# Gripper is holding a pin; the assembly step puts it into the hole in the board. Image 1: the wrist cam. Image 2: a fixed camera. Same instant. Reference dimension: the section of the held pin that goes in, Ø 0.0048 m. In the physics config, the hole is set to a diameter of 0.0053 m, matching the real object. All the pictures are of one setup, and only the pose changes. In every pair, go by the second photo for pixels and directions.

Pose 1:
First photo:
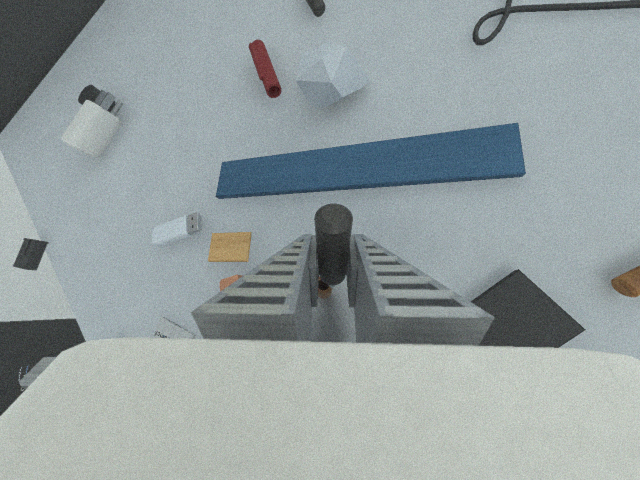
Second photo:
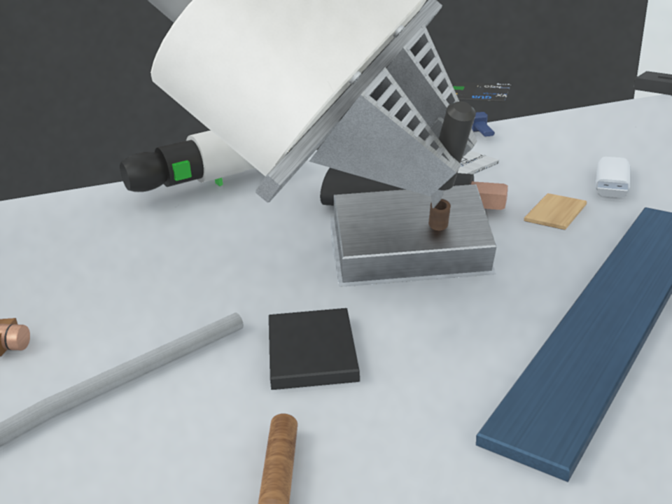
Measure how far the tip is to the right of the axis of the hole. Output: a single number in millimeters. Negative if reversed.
-2.9

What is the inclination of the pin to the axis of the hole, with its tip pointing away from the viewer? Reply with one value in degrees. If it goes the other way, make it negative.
2.0

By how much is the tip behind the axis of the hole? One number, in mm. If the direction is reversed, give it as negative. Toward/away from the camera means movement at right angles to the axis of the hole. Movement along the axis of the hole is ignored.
-3.1

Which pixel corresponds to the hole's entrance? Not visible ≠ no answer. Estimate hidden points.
(440, 205)

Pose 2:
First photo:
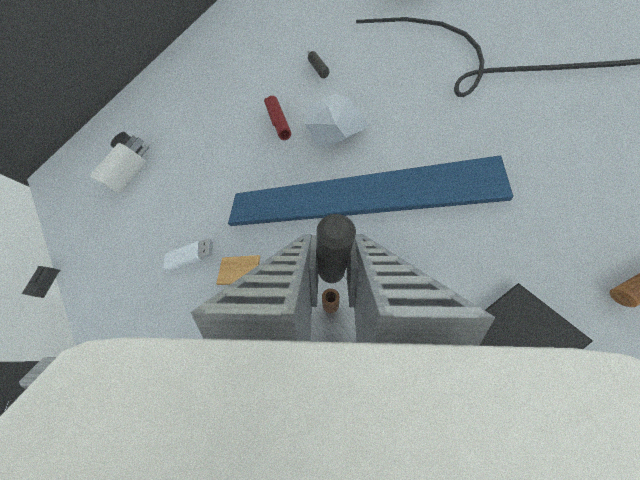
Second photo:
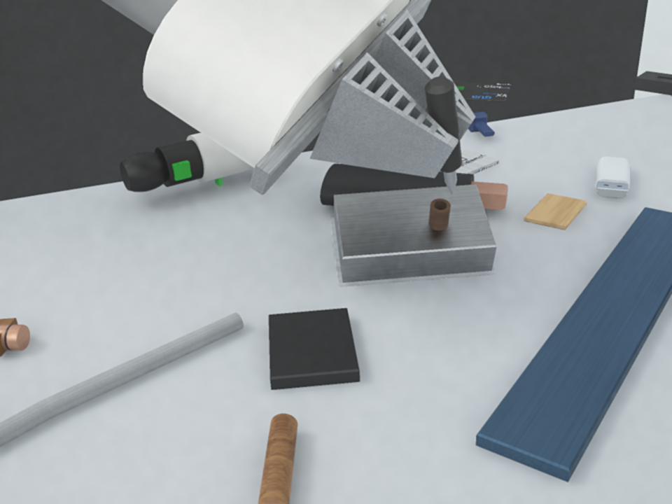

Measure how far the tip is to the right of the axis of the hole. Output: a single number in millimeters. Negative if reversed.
4.2

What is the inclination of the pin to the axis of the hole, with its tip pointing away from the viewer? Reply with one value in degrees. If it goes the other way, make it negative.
-1.9

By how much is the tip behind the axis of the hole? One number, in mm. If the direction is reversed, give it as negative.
-1.2

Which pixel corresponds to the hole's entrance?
(440, 205)

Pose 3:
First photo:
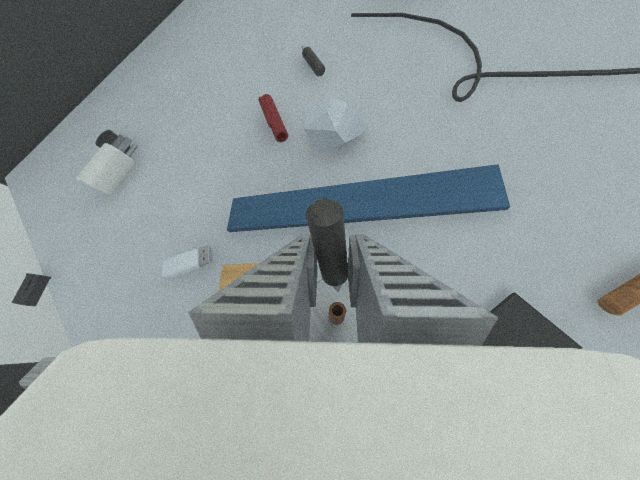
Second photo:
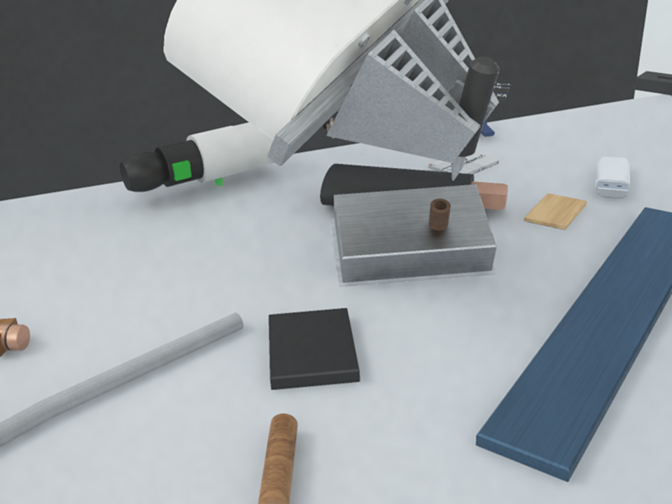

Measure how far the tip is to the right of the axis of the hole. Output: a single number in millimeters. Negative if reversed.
3.6

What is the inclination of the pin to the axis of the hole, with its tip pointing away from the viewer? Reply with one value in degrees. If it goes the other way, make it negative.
-5.3

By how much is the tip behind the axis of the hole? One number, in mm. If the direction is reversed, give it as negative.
-0.9

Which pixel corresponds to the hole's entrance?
(440, 205)

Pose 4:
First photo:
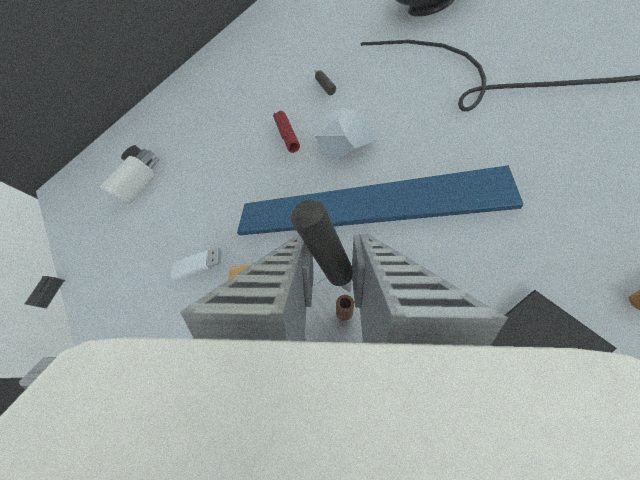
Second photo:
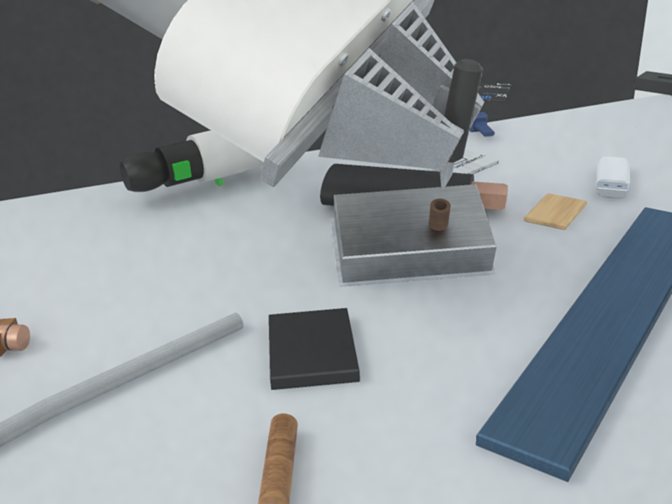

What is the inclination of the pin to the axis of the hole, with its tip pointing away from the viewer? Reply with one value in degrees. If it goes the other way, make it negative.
-16.8

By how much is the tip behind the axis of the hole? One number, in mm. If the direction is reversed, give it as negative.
-1.7

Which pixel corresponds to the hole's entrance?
(440, 205)

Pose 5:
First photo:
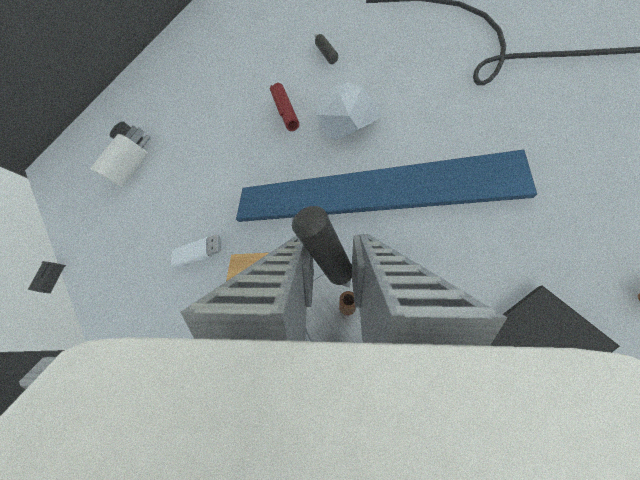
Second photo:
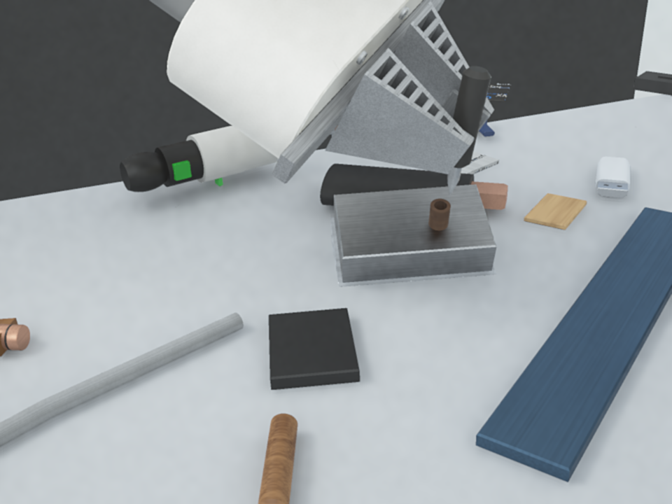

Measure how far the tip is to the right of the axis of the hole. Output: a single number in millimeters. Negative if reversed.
3.1

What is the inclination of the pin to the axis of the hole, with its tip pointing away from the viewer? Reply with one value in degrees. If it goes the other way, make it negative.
-15.5

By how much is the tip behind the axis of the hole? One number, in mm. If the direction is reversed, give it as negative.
-0.9

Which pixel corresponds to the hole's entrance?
(440, 205)

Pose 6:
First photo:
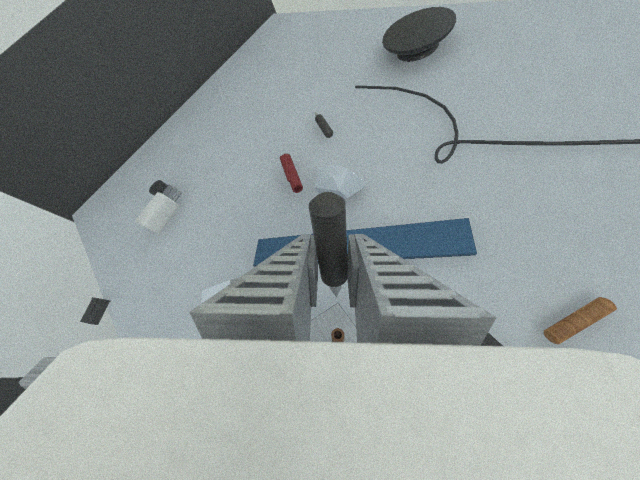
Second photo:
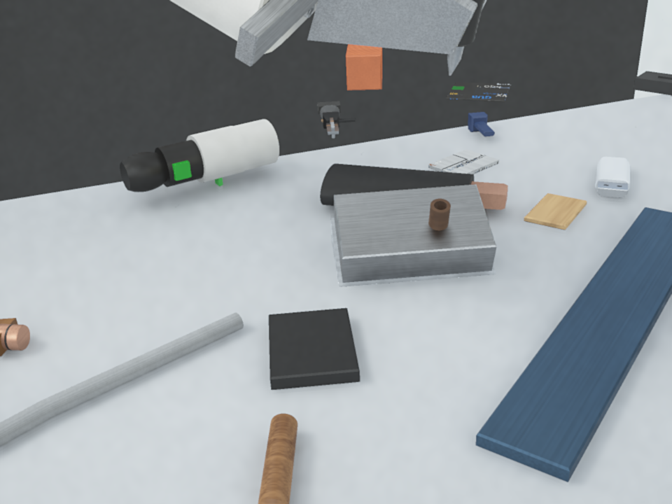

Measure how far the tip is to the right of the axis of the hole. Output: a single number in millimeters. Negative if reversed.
-2.0

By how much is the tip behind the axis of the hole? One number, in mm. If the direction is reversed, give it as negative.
0.7

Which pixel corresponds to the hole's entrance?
(440, 205)
